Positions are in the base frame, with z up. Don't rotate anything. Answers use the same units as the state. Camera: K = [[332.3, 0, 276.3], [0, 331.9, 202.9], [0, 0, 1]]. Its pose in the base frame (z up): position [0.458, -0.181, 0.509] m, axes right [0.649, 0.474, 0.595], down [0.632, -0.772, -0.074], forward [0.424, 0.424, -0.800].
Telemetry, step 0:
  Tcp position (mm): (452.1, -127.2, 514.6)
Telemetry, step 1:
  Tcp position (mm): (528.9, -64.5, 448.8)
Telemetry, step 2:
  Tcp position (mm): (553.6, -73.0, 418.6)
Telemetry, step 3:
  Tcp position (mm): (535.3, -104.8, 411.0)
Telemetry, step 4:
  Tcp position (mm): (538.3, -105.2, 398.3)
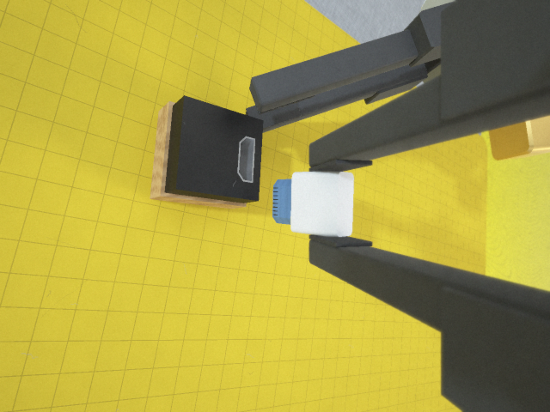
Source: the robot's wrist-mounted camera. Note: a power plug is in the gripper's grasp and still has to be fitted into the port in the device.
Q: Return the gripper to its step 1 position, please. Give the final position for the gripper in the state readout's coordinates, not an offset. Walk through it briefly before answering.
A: Now at (538.3, -105.2, 398.3)
Move by (-9.4, 40.7, 50.5)
x: 538.3 - 9.4 = 528.9
y: -105.2 + 40.7 = -64.5
z: 398.3 + 50.5 = 448.8
Final answer: (528.9, -64.5, 448.8)
